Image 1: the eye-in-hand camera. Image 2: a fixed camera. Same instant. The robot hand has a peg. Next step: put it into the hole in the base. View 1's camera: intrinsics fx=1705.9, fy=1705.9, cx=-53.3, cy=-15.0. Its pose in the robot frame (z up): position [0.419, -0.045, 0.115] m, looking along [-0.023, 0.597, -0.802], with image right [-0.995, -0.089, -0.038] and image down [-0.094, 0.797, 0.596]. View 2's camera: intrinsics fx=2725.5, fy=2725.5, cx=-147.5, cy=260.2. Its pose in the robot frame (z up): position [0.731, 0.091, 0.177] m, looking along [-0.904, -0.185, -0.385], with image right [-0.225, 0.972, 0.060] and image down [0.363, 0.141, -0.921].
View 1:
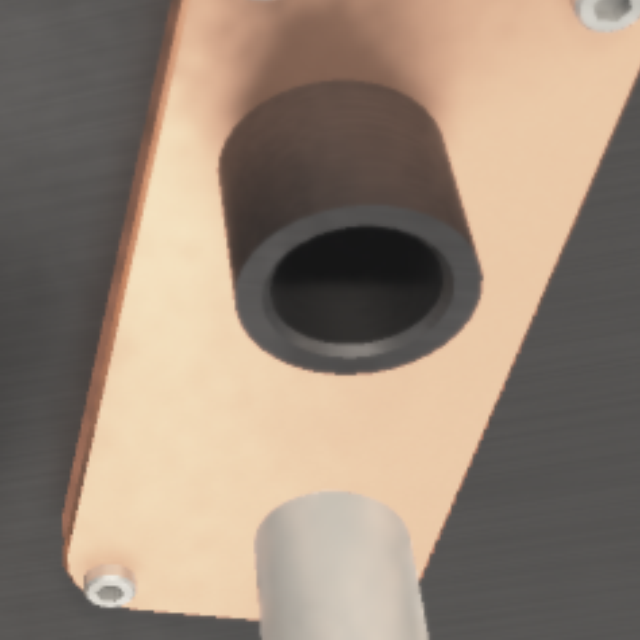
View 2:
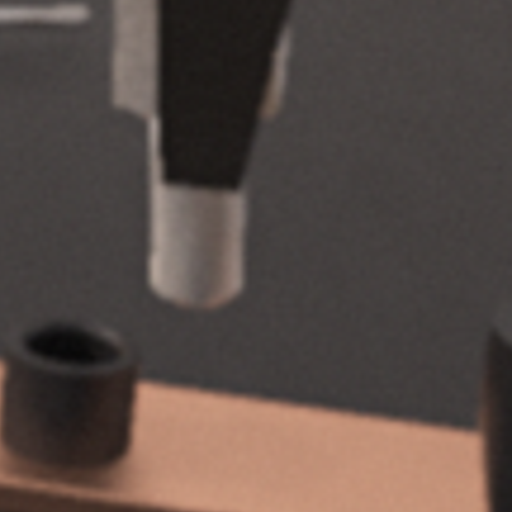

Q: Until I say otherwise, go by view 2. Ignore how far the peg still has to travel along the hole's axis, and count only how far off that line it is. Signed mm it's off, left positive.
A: -16.2 mm
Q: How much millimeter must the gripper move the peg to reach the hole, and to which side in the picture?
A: 16.2 mm to the left
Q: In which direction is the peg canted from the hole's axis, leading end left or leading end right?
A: right
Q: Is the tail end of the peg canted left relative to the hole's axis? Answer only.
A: yes
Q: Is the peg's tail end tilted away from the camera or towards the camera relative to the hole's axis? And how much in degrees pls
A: towards, 3°
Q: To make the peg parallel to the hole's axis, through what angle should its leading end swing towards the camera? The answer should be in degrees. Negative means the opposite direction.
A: +3
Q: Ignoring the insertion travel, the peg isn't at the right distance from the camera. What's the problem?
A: It's too close to the camera.
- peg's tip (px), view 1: (330, 534)
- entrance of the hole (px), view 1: (357, 293)
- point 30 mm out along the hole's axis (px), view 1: (429, 636)
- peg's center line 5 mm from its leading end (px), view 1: (337, 585)
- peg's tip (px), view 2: (196, 290)
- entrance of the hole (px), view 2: (73, 344)
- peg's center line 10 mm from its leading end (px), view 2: (198, 224)
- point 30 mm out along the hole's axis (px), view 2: (93, 143)
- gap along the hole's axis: 0.0107 m
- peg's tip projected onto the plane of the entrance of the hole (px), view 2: (188, 361)
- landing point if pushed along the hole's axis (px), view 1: (312, 426)
